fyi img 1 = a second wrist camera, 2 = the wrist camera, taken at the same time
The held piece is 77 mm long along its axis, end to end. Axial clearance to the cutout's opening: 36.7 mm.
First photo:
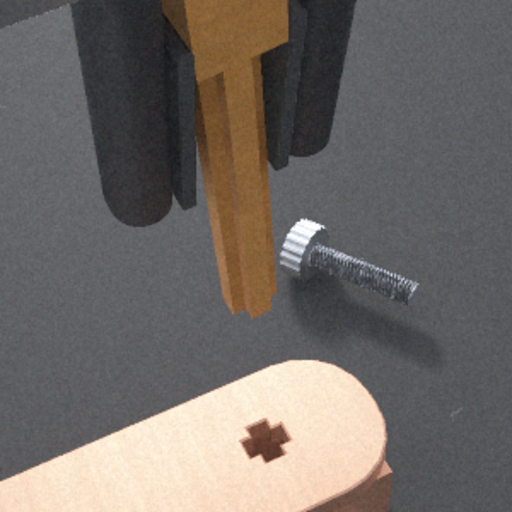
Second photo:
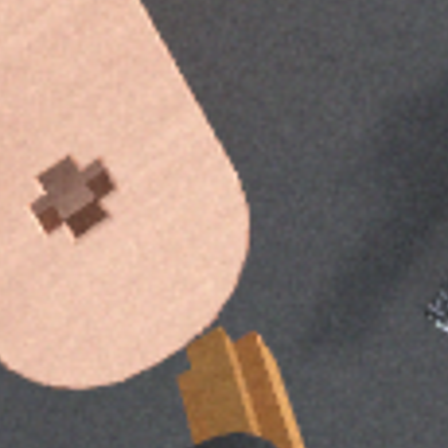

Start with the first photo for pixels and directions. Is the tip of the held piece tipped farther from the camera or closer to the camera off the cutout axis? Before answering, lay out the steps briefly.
Tip at (250, 296)
50 mm back along its center line: (221, 58)
If it were straight, that would be at (217, 10)
The difference has a component of 42.7 px closer to the camera
At about 4.98 px/mm, that's 42.7 / 4.98 = 8.6 mm
Its back end leans asin(8.6 / 50) = 10° that way, so its tip points farther from the camera
Final answer: farther
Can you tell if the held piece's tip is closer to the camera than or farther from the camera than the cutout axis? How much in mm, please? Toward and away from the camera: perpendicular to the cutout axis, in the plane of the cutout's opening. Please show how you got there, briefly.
The first photo: tip at (250, 296), cutout at (265, 440)
The second photo: tip at (224, 366), cutout at (73, 199)
Let g be the gap along the axis, d the offset away from the first photo's camera, and s the offset to the right in the first photo
s ≈ 0.1 mm
In the first photo it looks 22.1 mm out along the axis: 0.52 g + 0.85 d = 22.1
In the second photo it looks 3.1 mm across the axis (right is positive): 0.93 d - 0.36 s = 3.1
Solving: g = 37.0 mm, d = 3.4 mm
Final answer: 3.4 mm farther
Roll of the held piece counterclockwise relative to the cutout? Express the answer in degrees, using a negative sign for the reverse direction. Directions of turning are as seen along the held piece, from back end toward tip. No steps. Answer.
+4
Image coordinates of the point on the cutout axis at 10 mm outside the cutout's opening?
(262, 410)
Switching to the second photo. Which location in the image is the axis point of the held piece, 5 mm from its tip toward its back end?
(234, 397)
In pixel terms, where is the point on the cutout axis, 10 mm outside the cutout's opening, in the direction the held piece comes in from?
(101, 242)
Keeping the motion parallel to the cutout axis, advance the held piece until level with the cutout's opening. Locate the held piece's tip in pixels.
(105, 191)
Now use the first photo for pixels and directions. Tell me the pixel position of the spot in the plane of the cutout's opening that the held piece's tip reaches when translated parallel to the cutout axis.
(264, 424)
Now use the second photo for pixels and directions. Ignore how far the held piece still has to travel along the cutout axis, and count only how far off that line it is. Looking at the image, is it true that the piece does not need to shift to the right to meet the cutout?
Yes
